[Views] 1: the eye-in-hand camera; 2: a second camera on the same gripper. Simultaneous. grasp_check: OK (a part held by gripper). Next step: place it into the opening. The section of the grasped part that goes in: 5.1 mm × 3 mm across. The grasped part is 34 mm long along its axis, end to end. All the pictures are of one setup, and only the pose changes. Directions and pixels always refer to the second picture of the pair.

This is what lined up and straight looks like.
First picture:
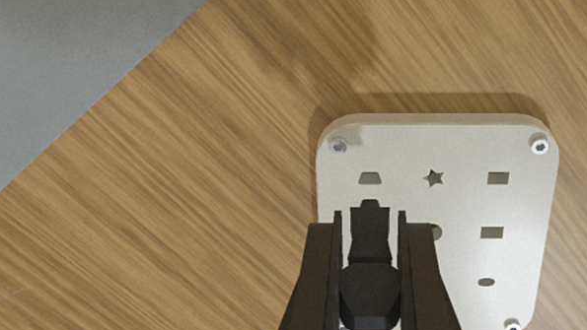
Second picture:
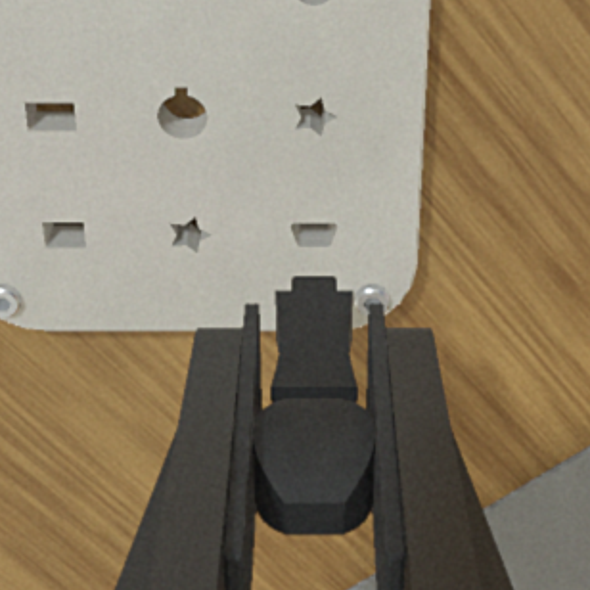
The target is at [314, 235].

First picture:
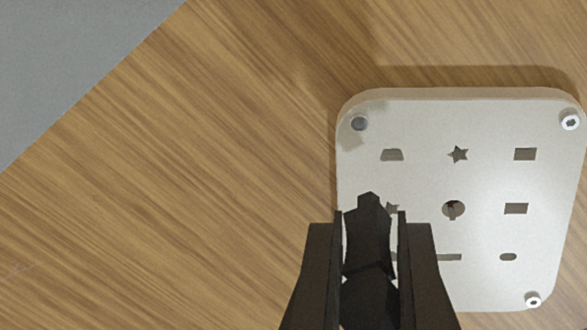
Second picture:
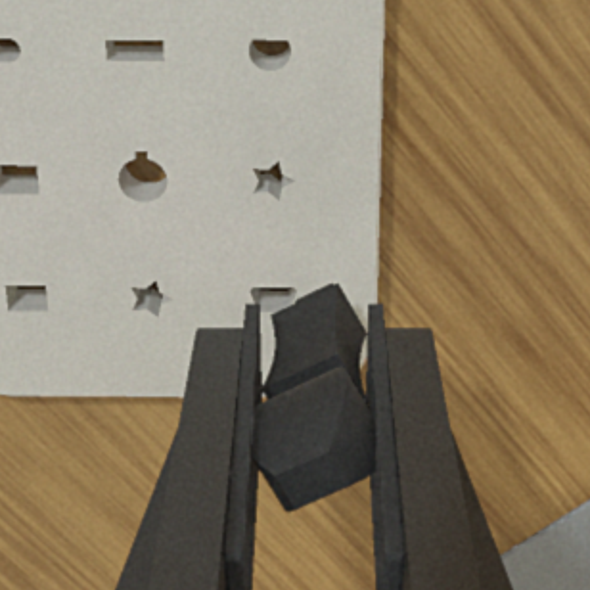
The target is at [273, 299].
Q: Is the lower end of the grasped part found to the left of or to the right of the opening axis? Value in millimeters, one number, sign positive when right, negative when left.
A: 5.5
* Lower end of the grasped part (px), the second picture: [319, 300]
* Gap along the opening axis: 8.3 mm

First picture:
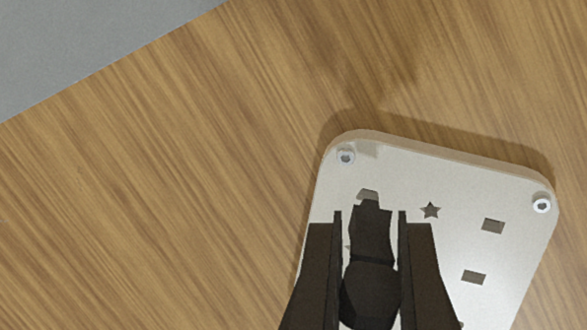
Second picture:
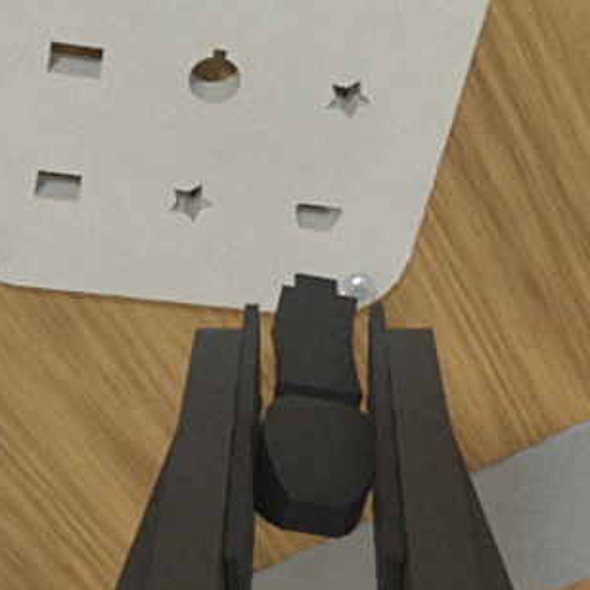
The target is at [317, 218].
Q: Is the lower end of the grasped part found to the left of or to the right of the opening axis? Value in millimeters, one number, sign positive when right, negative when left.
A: -1.7
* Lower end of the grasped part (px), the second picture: [314, 285]
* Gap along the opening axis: 8.3 mm

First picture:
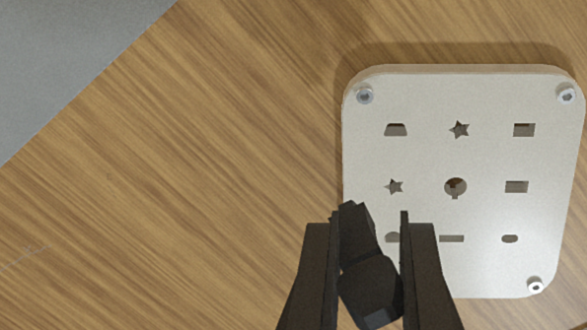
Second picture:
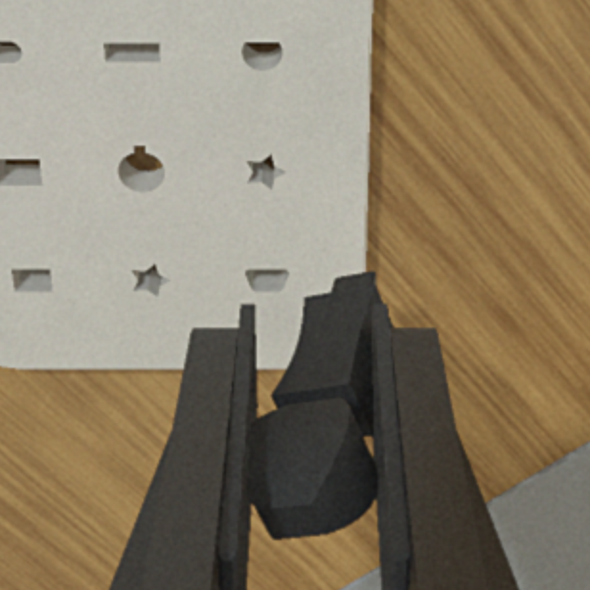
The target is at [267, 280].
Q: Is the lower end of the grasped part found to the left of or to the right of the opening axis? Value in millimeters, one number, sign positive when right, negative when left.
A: 11.1
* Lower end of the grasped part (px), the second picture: [358, 283]
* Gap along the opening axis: 15.3 mm

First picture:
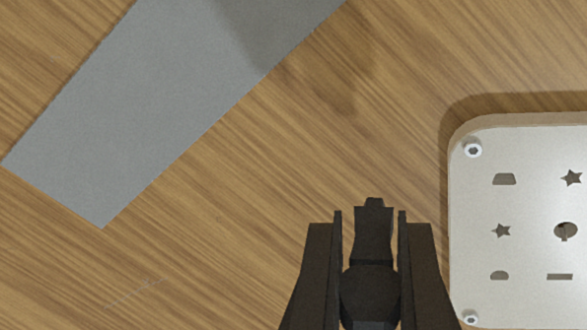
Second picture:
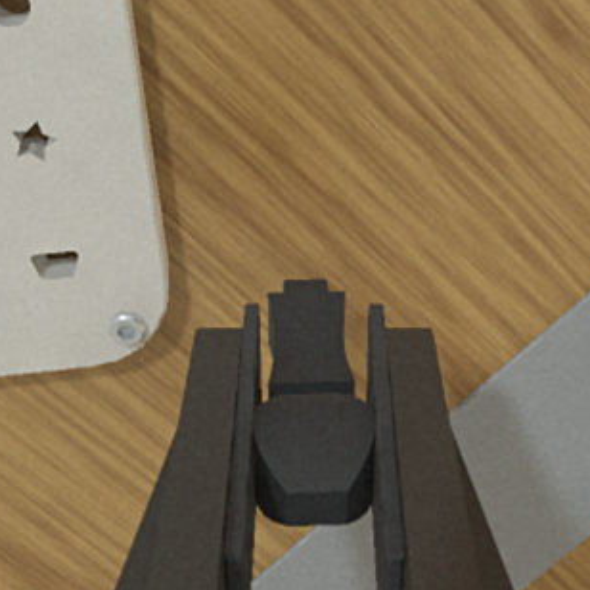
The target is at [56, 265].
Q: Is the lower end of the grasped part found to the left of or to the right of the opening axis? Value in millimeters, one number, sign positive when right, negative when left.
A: 29.0
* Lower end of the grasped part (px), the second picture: [305, 289]
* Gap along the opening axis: 8.9 mm
